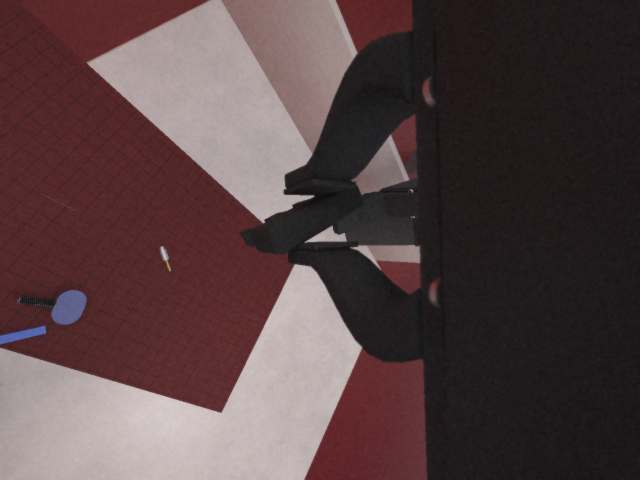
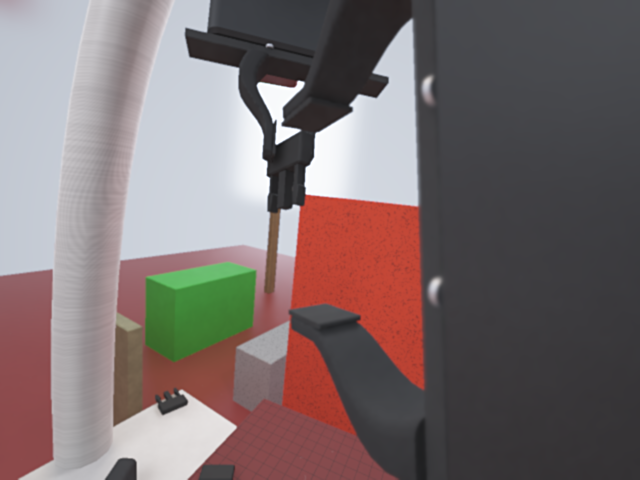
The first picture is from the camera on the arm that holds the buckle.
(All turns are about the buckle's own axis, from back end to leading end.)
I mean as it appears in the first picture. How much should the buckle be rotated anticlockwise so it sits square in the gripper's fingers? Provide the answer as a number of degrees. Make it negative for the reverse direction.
-26
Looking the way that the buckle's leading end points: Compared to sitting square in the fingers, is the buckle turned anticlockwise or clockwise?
Anticlockwise
